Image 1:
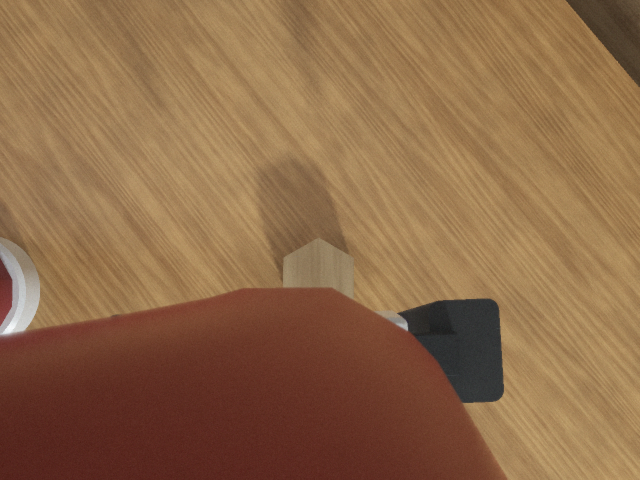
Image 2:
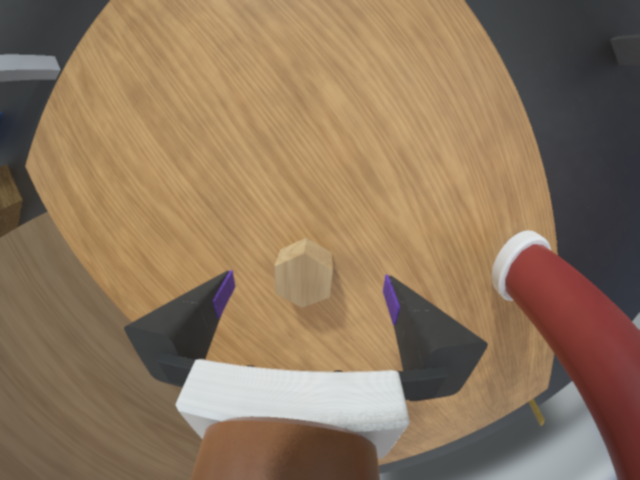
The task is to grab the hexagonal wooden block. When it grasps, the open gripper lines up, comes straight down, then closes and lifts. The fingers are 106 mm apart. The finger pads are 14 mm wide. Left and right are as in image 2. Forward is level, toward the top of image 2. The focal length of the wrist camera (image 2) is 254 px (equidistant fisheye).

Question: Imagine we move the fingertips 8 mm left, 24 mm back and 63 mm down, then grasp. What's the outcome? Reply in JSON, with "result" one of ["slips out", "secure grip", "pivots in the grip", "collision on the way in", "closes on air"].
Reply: {"result": "secure grip"}
